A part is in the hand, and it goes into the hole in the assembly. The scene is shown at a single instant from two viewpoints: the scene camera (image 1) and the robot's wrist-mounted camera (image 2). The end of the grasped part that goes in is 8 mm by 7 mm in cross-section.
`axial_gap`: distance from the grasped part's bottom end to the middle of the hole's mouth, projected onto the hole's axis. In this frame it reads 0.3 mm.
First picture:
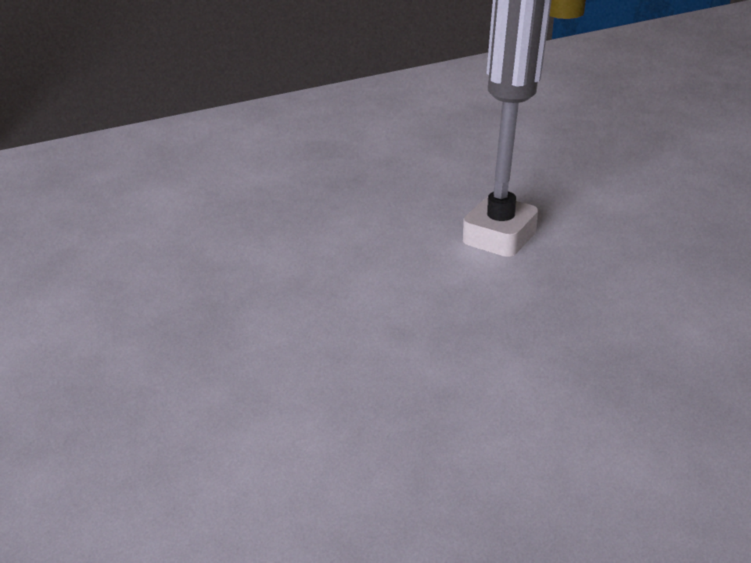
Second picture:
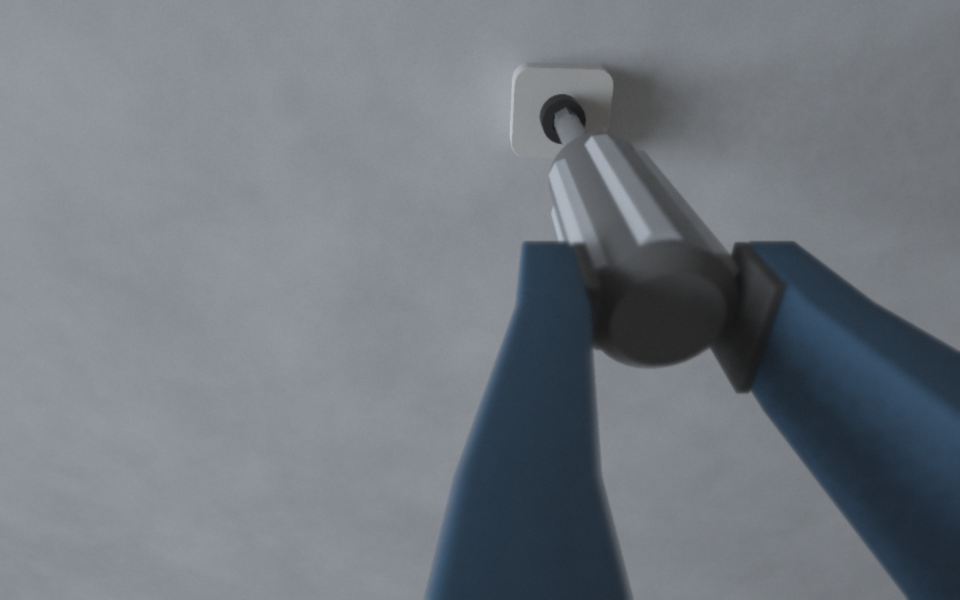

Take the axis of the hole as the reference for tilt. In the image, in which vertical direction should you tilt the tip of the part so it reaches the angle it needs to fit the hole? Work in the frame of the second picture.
Down

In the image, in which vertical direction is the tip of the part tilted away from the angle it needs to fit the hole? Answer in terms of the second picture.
Up

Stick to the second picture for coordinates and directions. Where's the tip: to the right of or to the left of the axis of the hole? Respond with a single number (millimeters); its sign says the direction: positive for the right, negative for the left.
0.1

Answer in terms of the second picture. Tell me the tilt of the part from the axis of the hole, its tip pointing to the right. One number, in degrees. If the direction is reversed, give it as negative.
-1

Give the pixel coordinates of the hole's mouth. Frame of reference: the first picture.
(502, 197)

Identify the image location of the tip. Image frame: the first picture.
(500, 196)

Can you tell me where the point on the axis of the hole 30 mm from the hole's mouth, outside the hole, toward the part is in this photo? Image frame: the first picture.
(505, 145)

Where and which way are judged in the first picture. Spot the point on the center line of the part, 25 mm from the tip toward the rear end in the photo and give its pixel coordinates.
(504, 153)

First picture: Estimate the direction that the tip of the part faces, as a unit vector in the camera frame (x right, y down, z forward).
[0.01, 0.81, 0.59]

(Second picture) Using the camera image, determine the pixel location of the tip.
(564, 119)

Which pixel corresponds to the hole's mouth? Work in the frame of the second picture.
(564, 122)

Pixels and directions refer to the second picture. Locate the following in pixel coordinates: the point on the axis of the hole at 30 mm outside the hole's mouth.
(576, 144)

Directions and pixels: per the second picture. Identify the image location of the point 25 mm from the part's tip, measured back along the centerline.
(575, 139)

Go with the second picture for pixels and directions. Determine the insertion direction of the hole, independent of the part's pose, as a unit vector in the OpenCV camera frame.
[0.01, -0.51, 0.86]

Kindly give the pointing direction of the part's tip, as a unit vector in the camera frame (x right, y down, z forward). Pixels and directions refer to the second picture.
[0.00, -0.54, 0.84]

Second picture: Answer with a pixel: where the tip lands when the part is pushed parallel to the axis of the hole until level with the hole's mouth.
(564, 118)

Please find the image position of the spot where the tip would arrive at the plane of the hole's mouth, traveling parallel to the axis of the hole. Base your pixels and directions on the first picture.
(500, 196)

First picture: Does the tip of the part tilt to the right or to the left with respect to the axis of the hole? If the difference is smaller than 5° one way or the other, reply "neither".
neither

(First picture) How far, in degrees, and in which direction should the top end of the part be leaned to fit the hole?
2° to the left
